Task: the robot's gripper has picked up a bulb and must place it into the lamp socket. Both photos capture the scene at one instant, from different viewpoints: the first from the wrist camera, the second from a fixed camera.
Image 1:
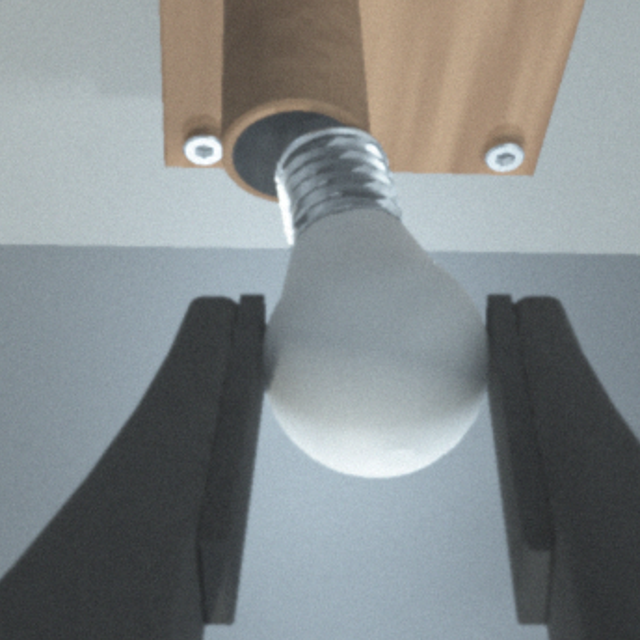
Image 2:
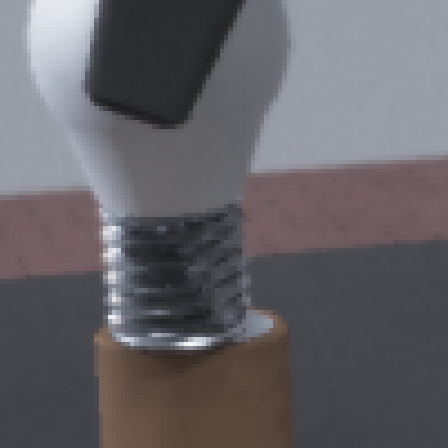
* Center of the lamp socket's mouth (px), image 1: [296, 156]
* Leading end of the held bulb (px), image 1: [330, 163]
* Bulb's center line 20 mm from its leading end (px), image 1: [365, 314]
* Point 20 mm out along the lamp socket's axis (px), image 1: [301, 310]
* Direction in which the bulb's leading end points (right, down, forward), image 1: [-0.19, -0.74, 0.64]
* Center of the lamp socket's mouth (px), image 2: [191, 327]
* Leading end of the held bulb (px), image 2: [180, 328]
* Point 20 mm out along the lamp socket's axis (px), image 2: [177, 93]
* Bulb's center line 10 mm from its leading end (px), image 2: [172, 215]
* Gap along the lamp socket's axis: 0.8 mm
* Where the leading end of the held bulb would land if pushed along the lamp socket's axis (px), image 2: [180, 338]
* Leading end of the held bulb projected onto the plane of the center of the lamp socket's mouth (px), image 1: [330, 158]
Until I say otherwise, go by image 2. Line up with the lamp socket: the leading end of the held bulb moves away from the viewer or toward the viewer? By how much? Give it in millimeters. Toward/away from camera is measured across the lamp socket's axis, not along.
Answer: 3.5 mm away
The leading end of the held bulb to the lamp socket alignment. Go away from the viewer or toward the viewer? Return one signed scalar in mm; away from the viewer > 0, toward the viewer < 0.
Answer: 3.5
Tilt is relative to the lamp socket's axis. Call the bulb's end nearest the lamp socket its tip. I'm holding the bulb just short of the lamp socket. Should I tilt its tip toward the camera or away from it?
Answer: Toward the camera.
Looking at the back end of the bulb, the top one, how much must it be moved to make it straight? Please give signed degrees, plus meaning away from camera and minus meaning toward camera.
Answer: +7°
